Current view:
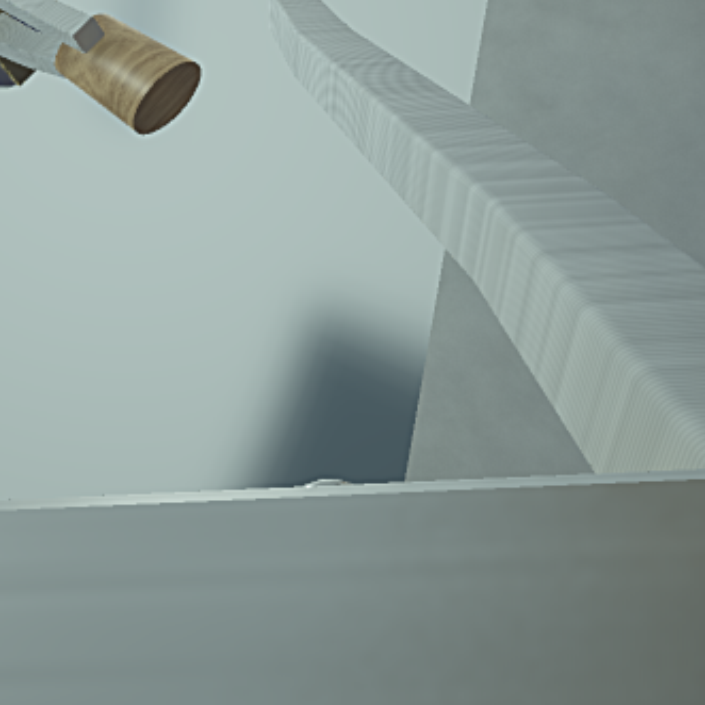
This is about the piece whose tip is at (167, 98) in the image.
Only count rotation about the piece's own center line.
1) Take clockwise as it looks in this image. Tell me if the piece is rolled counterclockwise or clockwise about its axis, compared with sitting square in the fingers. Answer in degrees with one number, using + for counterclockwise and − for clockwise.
+5
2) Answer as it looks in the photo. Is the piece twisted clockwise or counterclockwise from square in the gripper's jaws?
Counterclockwise
